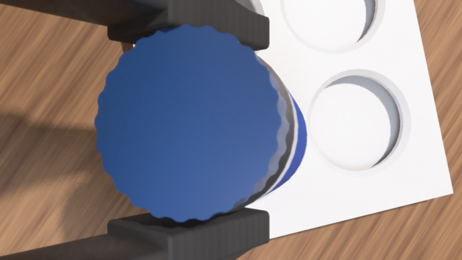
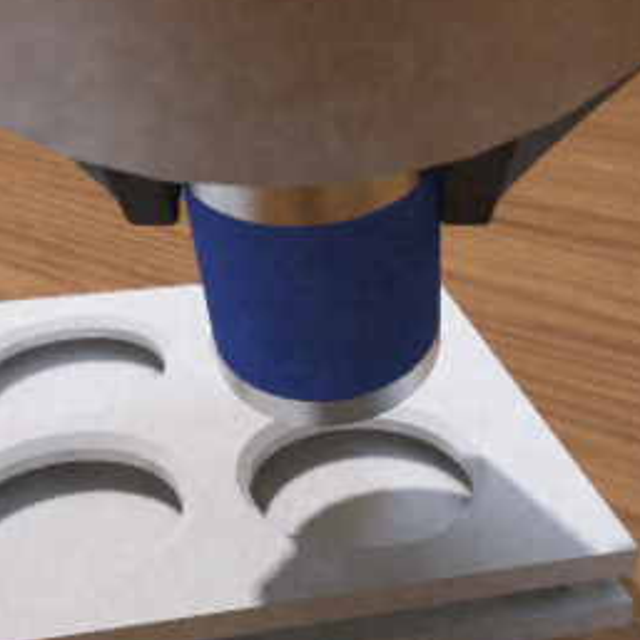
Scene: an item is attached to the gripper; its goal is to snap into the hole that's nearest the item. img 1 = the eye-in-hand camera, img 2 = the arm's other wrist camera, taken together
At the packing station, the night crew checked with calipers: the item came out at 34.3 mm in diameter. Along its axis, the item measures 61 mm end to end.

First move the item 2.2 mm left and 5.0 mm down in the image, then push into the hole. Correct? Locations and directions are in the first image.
No. Tilt the item's back end 19° right and 4° down in the image, pivoting on its leading end. Then make that move, and slide it straight in.
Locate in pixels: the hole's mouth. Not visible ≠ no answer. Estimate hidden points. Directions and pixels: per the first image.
(237, 150)
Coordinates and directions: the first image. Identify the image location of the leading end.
(252, 137)
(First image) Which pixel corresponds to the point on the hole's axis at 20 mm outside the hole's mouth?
(245, 153)
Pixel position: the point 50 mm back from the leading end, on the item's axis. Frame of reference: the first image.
(202, 126)
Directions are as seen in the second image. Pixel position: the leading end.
(329, 347)
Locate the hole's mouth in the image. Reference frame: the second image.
(360, 465)
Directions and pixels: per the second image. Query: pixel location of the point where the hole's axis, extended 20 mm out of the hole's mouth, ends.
(361, 354)
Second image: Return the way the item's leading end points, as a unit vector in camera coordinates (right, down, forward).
[0.06, 0.77, 0.63]
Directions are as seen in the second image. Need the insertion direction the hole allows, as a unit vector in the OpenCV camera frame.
[0.00, 0.94, 0.34]
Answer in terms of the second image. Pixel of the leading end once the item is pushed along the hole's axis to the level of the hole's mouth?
(330, 458)
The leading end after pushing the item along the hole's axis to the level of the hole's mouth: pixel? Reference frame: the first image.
(243, 136)
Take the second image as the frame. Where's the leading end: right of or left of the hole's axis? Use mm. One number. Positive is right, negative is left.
-5.0
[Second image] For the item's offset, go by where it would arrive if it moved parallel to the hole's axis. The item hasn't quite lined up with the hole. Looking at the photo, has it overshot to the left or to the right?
It has overshot to the left.
